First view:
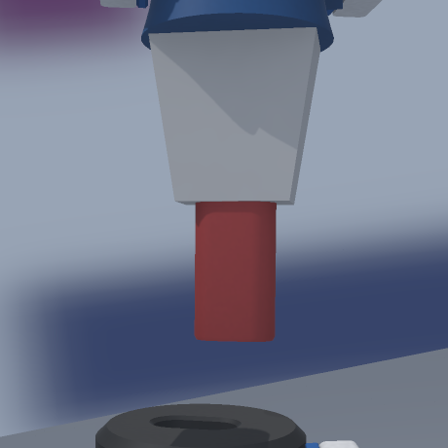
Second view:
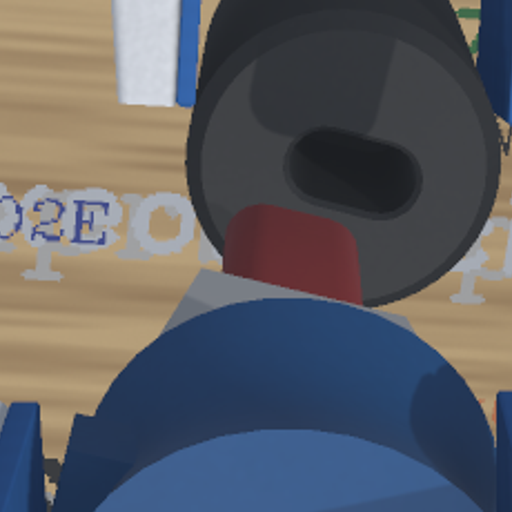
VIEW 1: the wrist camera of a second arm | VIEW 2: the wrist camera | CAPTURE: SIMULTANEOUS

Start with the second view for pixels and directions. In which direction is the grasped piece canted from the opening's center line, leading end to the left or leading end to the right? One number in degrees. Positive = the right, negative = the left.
0

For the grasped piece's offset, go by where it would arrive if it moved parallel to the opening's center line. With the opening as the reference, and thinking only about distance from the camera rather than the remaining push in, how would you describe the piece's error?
Further from the camera than the target

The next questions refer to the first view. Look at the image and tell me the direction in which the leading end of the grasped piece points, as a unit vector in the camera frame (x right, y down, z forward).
[-0.01, 1.00, 0.04]

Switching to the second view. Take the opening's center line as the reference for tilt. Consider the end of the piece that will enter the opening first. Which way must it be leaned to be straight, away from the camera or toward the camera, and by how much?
Away from the camera, 2°

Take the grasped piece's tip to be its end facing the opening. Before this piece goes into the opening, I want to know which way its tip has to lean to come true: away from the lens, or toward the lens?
Away from the lens

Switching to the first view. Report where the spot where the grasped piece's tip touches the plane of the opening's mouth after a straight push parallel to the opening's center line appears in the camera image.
(233, 417)

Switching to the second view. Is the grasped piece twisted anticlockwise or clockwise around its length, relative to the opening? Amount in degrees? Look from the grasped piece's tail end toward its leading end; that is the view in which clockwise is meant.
1 degree anticlockwise

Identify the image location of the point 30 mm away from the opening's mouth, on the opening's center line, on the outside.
(365, 288)

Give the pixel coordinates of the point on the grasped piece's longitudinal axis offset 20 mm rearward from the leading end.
(291, 336)

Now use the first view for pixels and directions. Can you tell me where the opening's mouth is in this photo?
(195, 422)

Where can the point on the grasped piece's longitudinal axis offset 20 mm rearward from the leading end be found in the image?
(235, 205)

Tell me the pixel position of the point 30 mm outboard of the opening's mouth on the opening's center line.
(196, 217)

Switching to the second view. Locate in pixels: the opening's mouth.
(352, 173)

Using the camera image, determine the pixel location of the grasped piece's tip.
(291, 243)

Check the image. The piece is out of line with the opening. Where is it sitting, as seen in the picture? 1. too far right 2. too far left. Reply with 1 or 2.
2

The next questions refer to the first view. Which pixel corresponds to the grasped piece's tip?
(234, 339)

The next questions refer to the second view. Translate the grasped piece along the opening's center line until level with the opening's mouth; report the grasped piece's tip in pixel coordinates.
(291, 200)
